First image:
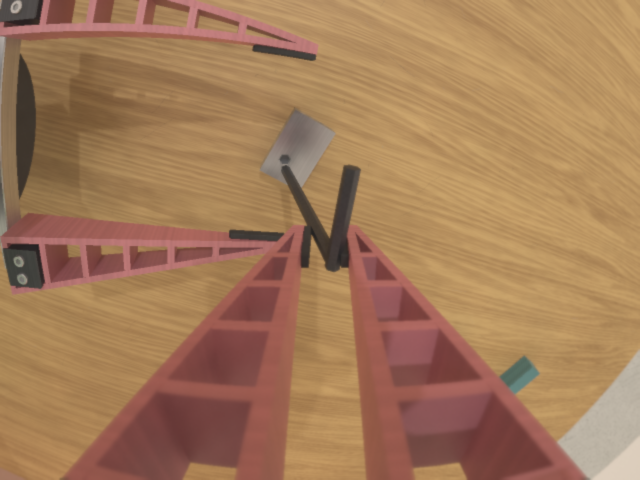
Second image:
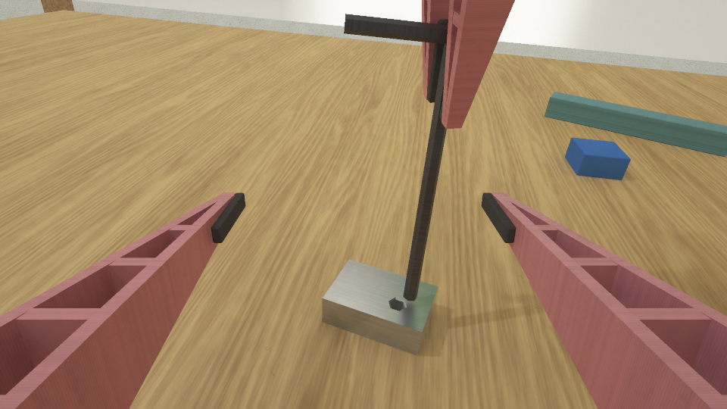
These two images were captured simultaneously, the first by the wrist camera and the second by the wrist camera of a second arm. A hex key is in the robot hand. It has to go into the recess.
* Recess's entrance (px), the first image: (284, 160)
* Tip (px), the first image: (285, 169)
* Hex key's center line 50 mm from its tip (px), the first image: (307, 211)
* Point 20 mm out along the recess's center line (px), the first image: (285, 170)
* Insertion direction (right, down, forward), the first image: [-0.12, -0.44, 0.89]
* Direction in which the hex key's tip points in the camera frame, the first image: [-0.27, -0.49, 0.83]
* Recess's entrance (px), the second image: (397, 304)
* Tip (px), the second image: (409, 297)
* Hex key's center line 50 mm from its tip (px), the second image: (433, 158)
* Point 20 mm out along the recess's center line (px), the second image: (404, 258)
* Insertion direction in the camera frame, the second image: [-0.06, 0.85, 0.52]
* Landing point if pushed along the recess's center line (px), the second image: (409, 303)
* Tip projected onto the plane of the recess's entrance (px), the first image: (285, 167)

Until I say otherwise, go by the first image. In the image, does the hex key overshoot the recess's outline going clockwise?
No.

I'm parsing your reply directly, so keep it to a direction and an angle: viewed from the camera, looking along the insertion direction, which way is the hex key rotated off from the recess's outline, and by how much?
counterclockwise 23°

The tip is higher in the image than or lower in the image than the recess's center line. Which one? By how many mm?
Lower, 4.1 mm

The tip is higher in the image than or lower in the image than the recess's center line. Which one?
Lower

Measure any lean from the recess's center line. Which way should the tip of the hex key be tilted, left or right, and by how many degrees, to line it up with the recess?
Right, 9 degrees

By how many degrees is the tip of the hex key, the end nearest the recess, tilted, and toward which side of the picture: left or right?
9° to the left

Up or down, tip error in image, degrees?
Up 4°

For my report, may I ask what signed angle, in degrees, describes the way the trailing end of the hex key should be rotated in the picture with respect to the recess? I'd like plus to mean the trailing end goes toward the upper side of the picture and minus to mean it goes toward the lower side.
+4°

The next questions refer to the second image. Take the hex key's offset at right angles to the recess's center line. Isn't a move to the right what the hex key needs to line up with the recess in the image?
No
